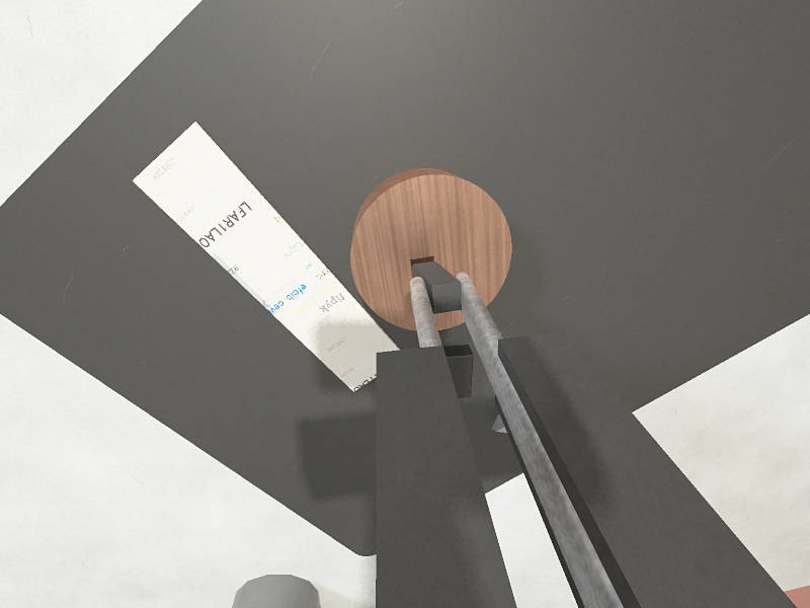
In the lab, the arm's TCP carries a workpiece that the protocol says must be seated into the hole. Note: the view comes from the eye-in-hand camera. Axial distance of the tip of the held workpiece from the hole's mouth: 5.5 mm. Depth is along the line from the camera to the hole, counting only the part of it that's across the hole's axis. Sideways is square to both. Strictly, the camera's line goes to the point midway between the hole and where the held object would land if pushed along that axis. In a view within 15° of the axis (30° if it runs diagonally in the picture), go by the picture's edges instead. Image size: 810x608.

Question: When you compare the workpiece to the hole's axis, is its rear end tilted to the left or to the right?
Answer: Right
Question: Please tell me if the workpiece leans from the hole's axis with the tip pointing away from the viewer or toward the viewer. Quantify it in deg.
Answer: Away, 5°
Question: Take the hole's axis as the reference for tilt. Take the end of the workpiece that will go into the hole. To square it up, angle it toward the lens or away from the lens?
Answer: Toward the lens
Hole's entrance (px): (423, 269)
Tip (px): (425, 273)
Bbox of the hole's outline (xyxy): [410, 256, 435, 282]
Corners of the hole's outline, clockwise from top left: (410, 260), (433, 256), (435, 278), (413, 282)
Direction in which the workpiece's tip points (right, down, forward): [-0.16, -0.31, 0.94]
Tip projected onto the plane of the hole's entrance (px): (423, 269)
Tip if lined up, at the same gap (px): (425, 273)
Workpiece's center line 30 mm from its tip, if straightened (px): (438, 305)
